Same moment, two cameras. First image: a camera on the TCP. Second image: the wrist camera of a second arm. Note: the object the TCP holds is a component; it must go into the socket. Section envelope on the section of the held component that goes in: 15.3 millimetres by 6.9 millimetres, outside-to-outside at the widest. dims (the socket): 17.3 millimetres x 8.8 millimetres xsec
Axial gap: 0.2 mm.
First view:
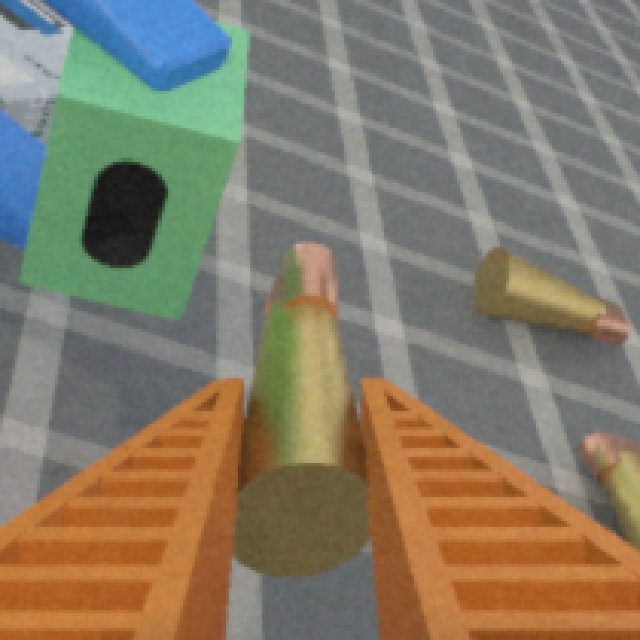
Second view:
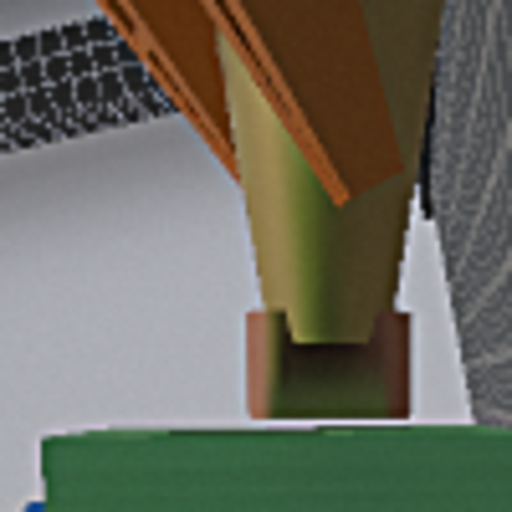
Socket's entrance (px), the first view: (123, 216)
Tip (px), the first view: (299, 284)
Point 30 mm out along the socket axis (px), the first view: (92, 396)
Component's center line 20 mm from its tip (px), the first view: (299, 400)
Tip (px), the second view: (330, 420)
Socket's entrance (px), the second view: (289, 430)
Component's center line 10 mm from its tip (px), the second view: (329, 310)
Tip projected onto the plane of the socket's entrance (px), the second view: (330, 422)
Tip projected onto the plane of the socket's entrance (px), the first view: (299, 283)
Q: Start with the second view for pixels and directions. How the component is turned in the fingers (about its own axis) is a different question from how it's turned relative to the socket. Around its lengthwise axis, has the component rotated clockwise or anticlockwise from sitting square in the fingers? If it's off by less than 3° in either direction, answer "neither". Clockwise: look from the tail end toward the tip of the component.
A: Clockwise
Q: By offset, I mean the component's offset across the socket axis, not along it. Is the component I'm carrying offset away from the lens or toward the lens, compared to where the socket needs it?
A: It's offset away from the lens.
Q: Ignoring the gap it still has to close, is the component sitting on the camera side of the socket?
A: No
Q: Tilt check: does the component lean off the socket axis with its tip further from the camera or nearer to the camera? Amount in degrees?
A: 1.1° nearer
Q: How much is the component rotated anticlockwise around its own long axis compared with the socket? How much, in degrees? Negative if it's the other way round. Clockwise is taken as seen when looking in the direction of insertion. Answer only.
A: 0.6
